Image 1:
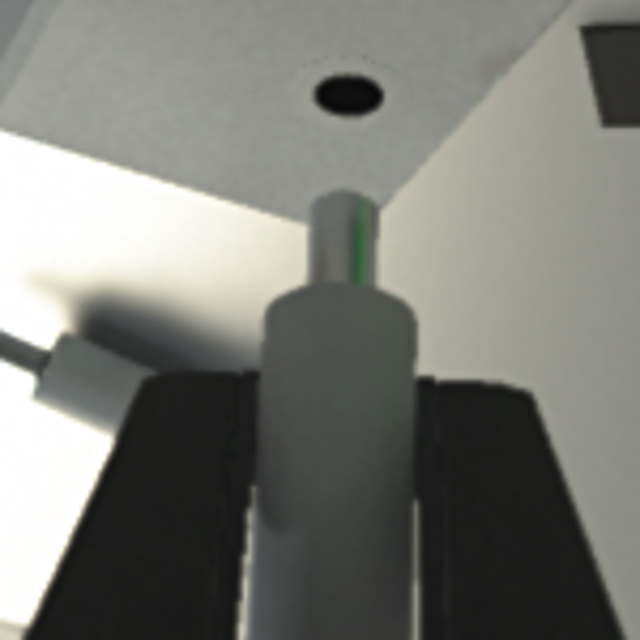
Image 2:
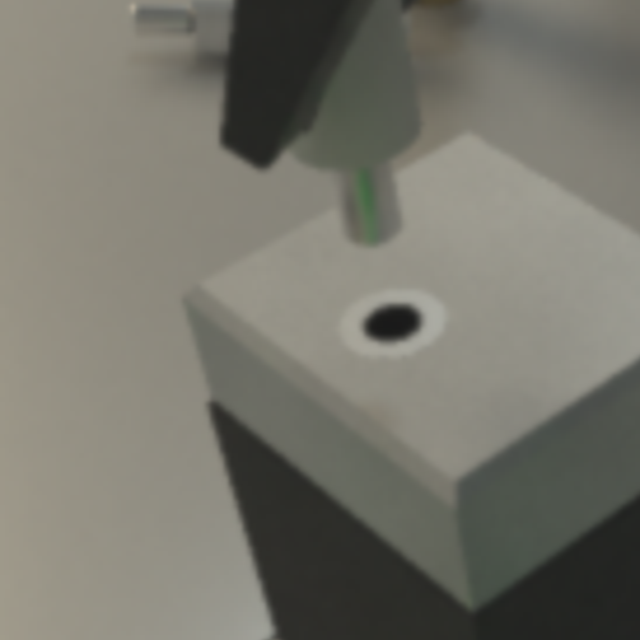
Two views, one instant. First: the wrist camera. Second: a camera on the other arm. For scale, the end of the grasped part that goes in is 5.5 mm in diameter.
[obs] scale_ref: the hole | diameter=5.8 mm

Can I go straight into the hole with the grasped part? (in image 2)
Yes. It's lined up and straight, so slide it straight in.
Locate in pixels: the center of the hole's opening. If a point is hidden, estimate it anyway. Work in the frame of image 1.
[348, 95]
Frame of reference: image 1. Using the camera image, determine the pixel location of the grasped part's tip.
[344, 202]
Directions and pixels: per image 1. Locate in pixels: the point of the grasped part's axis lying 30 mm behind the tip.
[331, 551]
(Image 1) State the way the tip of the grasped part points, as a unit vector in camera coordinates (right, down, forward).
[0.02, -0.87, 0.49]
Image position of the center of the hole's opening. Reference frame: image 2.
[393, 323]
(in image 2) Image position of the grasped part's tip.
[374, 234]
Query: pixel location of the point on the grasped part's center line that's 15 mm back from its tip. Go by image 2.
[345, 91]
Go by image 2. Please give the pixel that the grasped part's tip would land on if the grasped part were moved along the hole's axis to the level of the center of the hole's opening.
[391, 323]
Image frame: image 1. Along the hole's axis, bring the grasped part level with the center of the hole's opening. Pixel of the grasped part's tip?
[348, 96]
